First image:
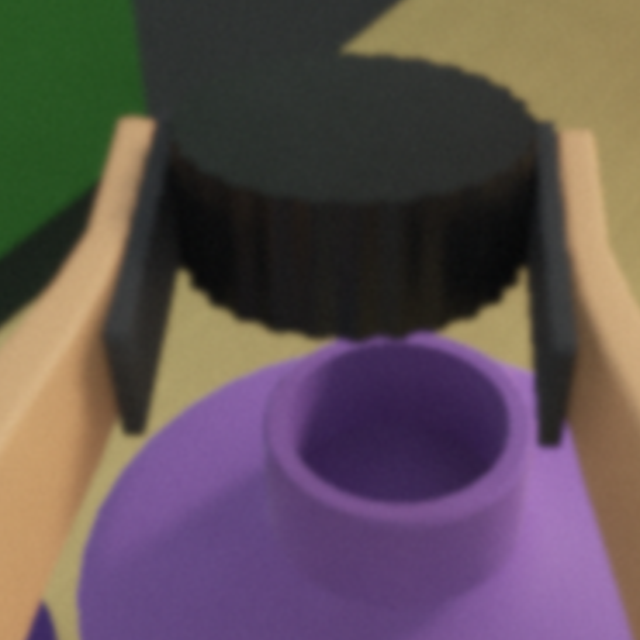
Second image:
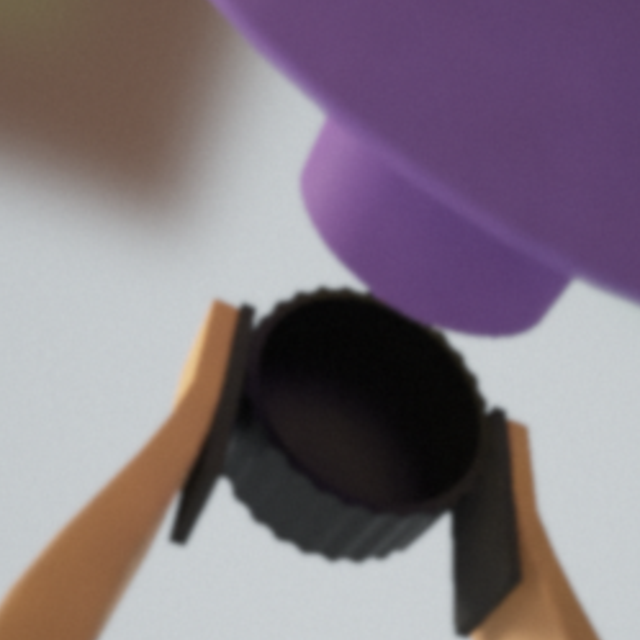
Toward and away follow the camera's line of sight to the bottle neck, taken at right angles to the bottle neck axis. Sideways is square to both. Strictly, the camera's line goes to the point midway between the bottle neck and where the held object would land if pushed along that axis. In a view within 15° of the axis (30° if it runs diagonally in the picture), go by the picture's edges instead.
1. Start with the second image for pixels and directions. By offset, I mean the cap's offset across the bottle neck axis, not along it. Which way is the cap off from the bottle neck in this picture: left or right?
right
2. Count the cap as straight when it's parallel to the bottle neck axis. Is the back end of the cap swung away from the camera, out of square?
Yes
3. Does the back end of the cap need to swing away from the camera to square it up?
No
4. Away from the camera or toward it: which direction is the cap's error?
Away from the camera.
